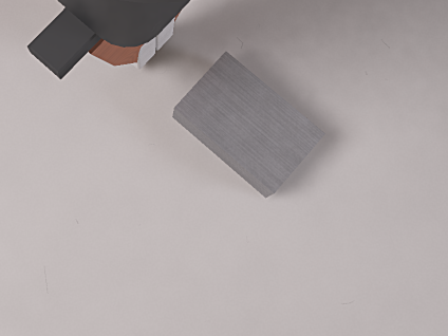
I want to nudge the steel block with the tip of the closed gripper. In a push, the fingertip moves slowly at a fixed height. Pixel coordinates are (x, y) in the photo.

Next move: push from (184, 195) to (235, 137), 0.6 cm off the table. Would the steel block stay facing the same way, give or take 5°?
Yes.
